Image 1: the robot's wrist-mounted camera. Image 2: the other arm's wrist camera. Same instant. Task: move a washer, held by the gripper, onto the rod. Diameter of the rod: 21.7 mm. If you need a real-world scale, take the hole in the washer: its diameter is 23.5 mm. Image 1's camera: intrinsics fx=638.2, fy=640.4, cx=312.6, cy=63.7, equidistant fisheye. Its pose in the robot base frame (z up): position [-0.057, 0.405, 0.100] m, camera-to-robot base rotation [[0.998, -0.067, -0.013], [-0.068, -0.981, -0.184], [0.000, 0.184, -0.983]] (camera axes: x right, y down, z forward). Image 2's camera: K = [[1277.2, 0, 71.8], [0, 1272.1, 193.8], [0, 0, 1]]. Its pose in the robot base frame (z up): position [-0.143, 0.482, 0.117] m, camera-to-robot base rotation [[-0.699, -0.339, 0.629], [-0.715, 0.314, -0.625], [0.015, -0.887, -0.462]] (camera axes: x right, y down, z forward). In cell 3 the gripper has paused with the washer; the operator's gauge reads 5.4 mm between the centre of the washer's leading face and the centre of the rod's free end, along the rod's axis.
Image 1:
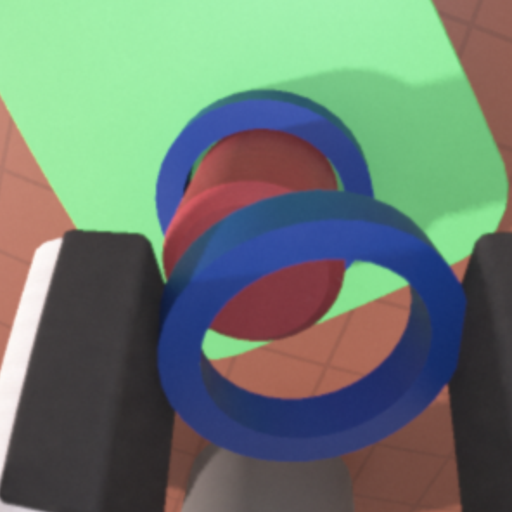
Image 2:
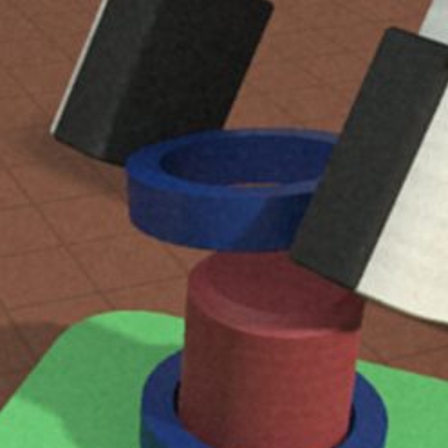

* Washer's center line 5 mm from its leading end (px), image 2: x=254, y=172
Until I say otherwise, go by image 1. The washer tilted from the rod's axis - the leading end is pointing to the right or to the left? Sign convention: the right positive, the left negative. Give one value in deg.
-12
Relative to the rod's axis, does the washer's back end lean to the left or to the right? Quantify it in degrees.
Right, 12°
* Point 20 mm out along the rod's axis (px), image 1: x=231, y=385
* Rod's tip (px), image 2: x=277, y=274
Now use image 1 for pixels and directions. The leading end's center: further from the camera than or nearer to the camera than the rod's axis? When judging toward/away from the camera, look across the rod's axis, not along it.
Further
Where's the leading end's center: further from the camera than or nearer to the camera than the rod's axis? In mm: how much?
Further, 1.8 mm
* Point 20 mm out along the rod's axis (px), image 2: x=292, y=125
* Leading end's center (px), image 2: x=255, y=210
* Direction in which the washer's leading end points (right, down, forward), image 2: [0.07, 0.95, 0.29]
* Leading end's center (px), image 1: x=306, y=319
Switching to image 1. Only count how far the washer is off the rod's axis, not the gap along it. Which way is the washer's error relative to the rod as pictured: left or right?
Right
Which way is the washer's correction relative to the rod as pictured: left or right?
Left
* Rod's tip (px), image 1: x=251, y=275
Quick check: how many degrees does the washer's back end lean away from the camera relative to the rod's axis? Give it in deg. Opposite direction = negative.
2
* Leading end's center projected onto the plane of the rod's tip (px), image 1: x=307, y=294
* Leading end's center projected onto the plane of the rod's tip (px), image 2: x=252, y=248
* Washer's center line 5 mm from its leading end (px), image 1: x=316, y=348
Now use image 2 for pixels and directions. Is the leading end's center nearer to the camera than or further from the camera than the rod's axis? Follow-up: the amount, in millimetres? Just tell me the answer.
Further, 6.0 mm
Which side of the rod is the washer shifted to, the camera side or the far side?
The far side, 6.0 mm.
